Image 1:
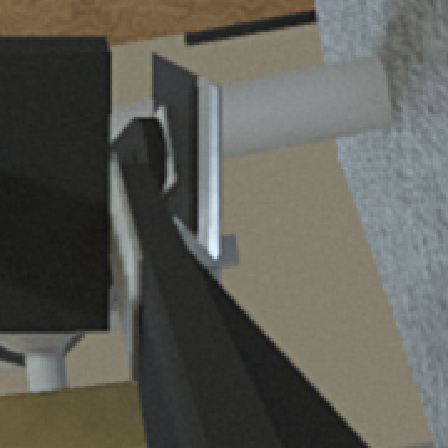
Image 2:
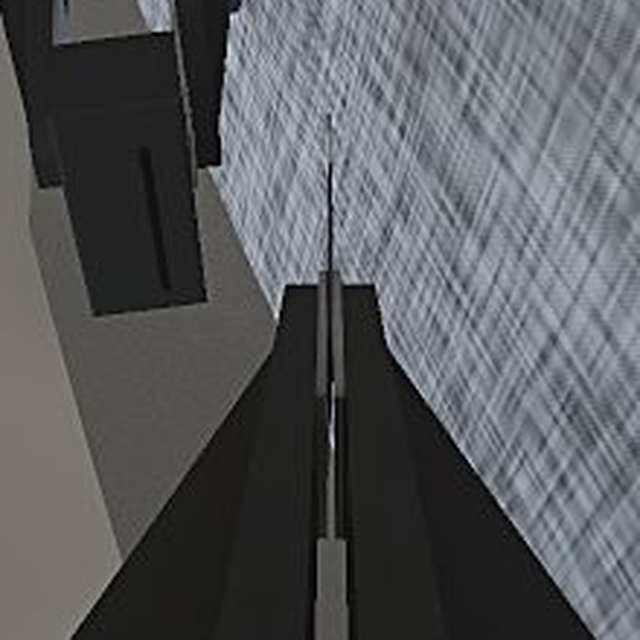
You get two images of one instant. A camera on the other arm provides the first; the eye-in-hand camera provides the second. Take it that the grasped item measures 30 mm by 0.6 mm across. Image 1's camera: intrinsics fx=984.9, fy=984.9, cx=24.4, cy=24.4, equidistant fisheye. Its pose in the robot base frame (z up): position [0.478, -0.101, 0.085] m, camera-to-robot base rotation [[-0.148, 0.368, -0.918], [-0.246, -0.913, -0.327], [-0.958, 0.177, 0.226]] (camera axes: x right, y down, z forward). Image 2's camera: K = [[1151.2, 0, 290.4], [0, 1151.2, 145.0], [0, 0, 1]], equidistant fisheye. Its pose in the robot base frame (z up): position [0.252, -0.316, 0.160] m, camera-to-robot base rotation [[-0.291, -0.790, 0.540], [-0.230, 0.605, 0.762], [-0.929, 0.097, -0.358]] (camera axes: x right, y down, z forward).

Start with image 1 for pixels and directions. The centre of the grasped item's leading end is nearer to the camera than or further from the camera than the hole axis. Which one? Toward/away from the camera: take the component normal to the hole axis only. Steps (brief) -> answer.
Image 1: leading end at [219, 175], hole at [66, 157]
Image 2: leading end at [328, 193], hole at [156, 225]
Let g be the gap along the axis, d the offset away from image 1's camera, and s the offset to the right in image 1
s ≈ 22.9 mm
In image 1 it looks -5.1 mm out along the axis: 0.28 g - 0.93 d + 0.25 s = -5.1
In image 2 it looks -2.0 mm out along the axis: 0.72 g - 0.67 d + 0.2 s = -2.0
Solving: g = 2.4 mm, d = 12.3 mm
Answer: further
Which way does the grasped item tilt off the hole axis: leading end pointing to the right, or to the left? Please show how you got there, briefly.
Leading end at [219, 175]
20 mm back along its center line: [182, 147]
If it were straight, that would be at [201, 143]
The difference has a component of 18.6 px to the left
At about 5.37 px/mm, that's 18.6 / 5.37 = 3.5 mm
Its rear end leans asin(3.5 / 20) = 10° that way, so its leading end points to the right
Answer: right
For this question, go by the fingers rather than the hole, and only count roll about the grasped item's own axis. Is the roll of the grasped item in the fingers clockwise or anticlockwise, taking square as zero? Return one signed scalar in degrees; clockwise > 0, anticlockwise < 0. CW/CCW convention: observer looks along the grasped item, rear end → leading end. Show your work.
Across its leading end, its midline runs from [218, 255] to [219, 91]
Square in the fingers, that would run from [216, 255] to [221, 91]
So it's rolled about 1° clockwise
Answer: 1
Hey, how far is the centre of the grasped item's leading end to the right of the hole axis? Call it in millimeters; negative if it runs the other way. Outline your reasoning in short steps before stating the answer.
Leading end at [219, 175], hole at [66, 157]
Gap along the axis ≈ 2.1 mm
Pushed straight in, it lands at [221, 179]
Its miss has a component of 140.6 px to the right
Scale that way ≈ 6.15 px/mm
Offset = 140.6 / 6.15 = 22.9 mm
Answer: 22.9
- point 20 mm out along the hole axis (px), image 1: [63, 127]
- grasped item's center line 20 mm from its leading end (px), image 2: [329, 295]
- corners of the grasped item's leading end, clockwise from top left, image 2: [327, 117], [331, 118], [328, 260], [324, 260]
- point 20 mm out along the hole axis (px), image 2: [167, 328]
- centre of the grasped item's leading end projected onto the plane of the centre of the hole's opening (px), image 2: [325, 183]
